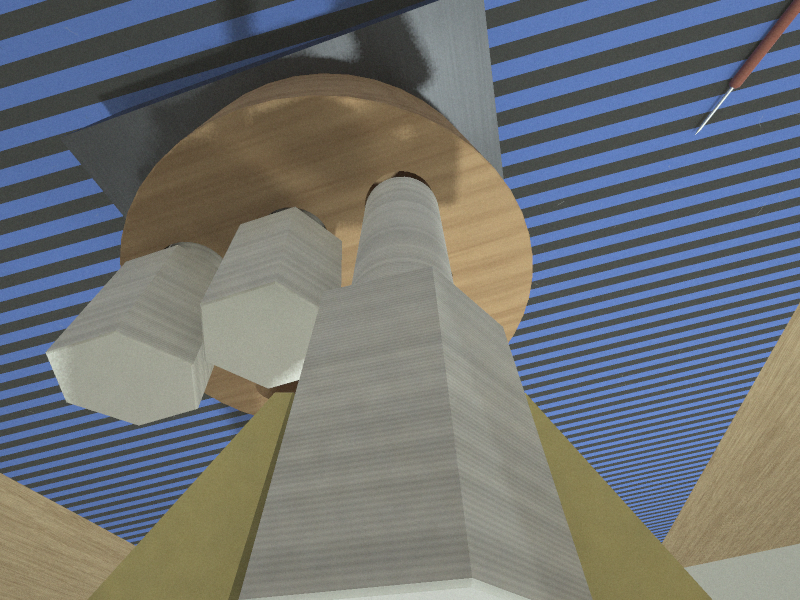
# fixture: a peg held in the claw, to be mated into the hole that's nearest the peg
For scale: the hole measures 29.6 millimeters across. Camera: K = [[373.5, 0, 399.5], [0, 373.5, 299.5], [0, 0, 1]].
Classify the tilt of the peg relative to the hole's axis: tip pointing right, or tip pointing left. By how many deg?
6° right
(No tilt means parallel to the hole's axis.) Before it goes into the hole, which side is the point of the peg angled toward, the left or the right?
It's angled toward the right.
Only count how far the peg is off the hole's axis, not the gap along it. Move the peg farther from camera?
Yes
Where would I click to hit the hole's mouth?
(399, 206)
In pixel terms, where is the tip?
(401, 213)
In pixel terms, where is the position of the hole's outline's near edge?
(390, 172)
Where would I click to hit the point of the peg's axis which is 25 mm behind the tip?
(402, 246)
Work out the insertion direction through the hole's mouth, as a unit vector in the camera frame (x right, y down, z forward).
[-0.11, -0.60, 0.79]
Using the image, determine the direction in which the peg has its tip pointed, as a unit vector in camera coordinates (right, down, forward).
[0.00, -0.61, 0.79]
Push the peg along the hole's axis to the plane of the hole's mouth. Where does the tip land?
(396, 192)
